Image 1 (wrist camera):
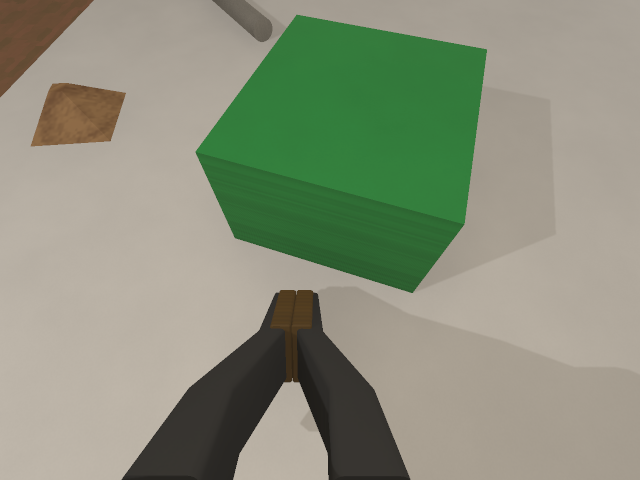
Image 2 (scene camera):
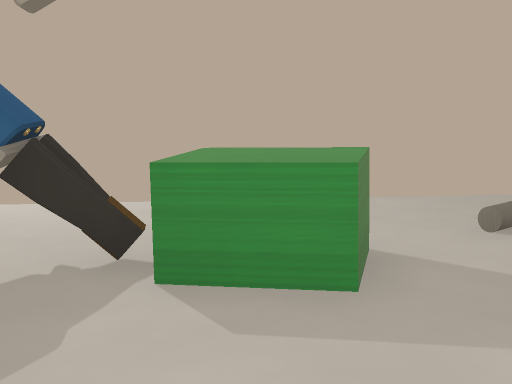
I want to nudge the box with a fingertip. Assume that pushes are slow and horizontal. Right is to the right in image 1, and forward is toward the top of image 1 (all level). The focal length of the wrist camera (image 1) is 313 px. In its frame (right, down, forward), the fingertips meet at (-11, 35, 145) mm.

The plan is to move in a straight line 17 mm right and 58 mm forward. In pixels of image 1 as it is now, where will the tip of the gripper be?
(331, 211)

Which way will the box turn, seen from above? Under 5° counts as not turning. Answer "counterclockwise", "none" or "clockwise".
none
